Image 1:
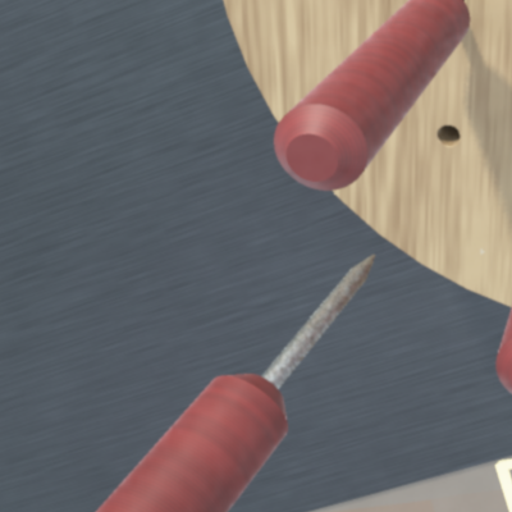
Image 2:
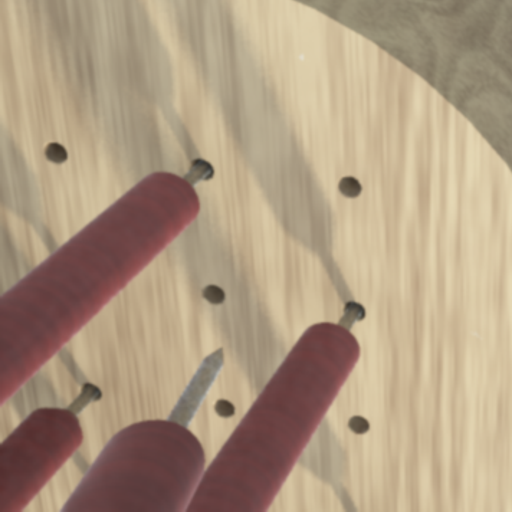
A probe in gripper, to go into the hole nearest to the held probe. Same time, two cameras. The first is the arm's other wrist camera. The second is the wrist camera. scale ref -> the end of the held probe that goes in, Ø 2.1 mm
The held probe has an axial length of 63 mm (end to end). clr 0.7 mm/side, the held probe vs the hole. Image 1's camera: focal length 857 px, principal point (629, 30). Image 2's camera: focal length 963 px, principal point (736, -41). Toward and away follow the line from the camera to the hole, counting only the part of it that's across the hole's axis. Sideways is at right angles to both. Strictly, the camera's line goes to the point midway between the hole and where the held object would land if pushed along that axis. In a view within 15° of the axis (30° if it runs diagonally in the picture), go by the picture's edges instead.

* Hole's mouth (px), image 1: (448, 135)
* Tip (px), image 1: (374, 255)
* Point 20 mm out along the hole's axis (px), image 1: (409, 202)
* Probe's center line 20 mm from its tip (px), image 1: (256, 398)
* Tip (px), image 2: (221, 348)
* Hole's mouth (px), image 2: (349, 187)
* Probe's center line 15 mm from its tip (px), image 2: (175, 426)
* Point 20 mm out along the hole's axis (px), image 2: (278, 274)
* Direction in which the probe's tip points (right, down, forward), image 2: [-0.22, -0.11, 0.97]
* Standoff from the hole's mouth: 33 mm
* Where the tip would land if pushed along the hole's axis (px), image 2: (350, 189)
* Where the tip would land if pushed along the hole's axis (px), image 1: (447, 134)
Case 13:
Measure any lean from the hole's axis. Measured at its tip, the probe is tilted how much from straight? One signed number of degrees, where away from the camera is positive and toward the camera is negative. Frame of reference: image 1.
-18.7°
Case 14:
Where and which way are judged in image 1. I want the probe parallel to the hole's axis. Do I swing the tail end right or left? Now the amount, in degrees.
7.4 degrees right
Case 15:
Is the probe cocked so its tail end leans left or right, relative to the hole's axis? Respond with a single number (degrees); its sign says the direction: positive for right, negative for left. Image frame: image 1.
-7.4
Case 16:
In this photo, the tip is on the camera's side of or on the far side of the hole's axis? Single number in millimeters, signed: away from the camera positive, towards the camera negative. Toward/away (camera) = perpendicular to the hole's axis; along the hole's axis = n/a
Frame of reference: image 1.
0
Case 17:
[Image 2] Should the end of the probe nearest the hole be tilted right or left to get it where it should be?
right
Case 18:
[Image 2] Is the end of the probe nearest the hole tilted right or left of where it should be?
left
